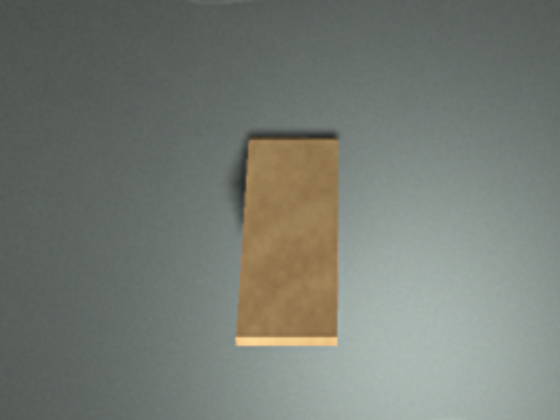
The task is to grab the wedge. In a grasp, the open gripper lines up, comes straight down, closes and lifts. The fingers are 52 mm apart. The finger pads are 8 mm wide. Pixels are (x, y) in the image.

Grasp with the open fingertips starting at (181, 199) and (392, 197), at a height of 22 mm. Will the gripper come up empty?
Yes.
